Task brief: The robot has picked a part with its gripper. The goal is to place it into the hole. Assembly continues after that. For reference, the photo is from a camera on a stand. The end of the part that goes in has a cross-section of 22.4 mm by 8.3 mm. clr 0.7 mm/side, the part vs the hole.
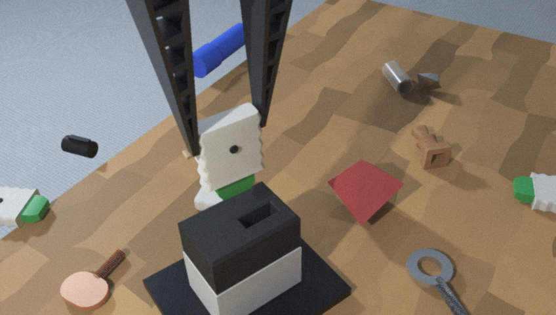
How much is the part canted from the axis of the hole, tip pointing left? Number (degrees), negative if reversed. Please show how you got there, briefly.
Tip at (234, 191)
50 mm back along its center line: (225, 121)
If it were straight, that would be at (227, 119)
The difference has a component of 1.5 px left
At about 2.01 px/mm, that's 1.5 / 2.01 = 0.7 mm
Its top leans asin(0.7 / 50) = 1° that way, so its tip points right
So: -1
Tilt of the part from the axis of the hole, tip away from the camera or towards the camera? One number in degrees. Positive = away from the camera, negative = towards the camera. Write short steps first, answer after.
If it were straight, the part would be seen about 46° from end-on
It's seen about 44° from end-on
Its top leans 46 - 44 = 2° towards the camera, so its tip points away from the camera
So: 2
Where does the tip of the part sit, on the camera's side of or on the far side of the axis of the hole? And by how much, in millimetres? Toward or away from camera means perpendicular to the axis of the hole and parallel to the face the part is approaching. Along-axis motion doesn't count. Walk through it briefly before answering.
Tip at (234, 191), hole at (258, 214)
Gap along the axis ≈ 26.6 mm
Pushed straight in, it lands at (238, 223)
Its miss has a component of 7.1 px towards the camera
Scale that way ≈ 1.22 px/mm
Offset = 7.1 / 1.22 = 5.8 mm
So: Camera's side, 5.8 mm
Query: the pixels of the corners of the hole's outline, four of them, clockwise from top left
(237, 218), (269, 201), (278, 210), (246, 227)
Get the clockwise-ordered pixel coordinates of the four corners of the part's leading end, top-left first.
(218, 193), (245, 182), (250, 188), (223, 200)
